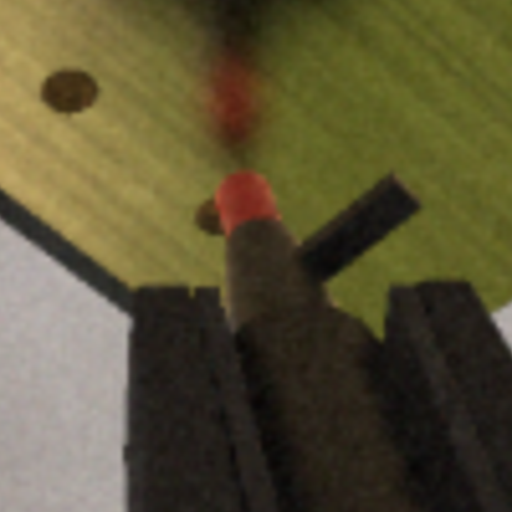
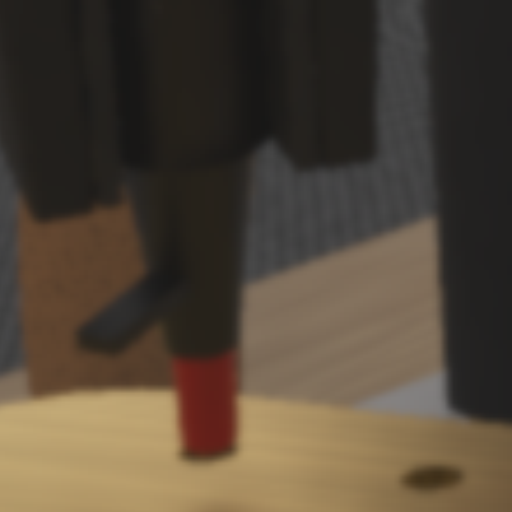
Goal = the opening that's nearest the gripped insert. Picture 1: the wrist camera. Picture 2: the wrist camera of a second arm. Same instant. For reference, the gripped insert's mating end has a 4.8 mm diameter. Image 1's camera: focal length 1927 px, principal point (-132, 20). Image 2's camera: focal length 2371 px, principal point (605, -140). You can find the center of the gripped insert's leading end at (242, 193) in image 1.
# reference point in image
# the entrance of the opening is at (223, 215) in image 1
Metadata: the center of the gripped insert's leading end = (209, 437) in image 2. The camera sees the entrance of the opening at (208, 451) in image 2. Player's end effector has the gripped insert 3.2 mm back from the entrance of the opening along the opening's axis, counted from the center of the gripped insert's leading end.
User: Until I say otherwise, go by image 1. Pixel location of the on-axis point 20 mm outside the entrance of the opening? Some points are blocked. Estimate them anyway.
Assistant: (246, 379)
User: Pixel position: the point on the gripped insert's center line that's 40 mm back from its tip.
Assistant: (338, 499)
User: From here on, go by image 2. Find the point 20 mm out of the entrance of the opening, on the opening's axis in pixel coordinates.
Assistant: (192, 212)
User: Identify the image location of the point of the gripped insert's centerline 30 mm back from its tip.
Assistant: (182, 85)
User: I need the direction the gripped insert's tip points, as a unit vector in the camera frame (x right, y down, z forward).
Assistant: [0.02, 0.96, 0.29]
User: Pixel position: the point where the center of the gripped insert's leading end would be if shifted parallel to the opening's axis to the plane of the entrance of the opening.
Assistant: (212, 476)
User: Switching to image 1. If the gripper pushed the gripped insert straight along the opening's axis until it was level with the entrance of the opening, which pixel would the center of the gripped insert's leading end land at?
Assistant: (239, 169)
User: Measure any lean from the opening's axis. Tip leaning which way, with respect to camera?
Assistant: Away from the camera.
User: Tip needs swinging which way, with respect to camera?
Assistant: Toward the camera.
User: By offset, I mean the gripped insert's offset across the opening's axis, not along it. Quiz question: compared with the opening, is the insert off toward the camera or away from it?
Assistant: Toward it
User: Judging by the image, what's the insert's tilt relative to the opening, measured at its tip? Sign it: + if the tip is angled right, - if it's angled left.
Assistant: -4°
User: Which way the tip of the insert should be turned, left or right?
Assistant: It should be turned to the right.
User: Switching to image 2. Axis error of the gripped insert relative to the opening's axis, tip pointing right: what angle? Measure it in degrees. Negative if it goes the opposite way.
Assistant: 1
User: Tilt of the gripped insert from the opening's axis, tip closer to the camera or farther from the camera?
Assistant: farther
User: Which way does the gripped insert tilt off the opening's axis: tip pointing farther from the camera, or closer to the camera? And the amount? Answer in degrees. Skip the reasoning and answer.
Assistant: farther, 10°
